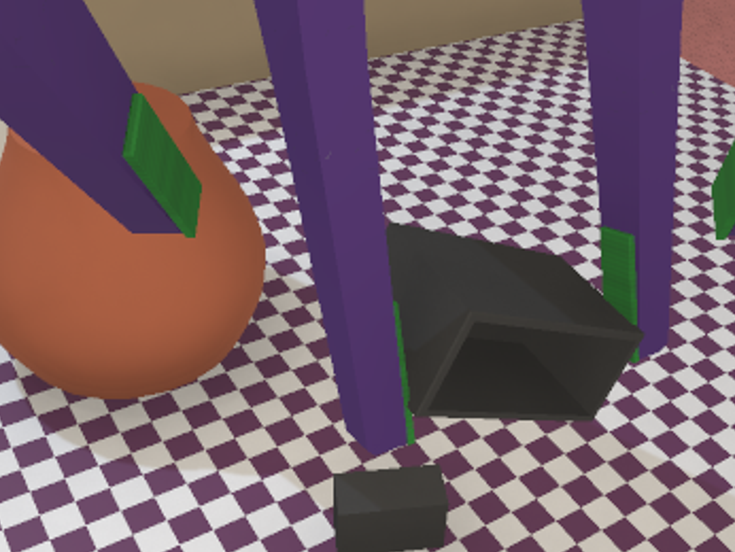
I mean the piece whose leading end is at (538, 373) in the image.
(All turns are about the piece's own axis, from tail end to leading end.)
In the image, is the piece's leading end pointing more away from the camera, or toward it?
toward
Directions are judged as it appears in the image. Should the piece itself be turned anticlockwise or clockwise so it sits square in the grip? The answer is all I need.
anticlockwise
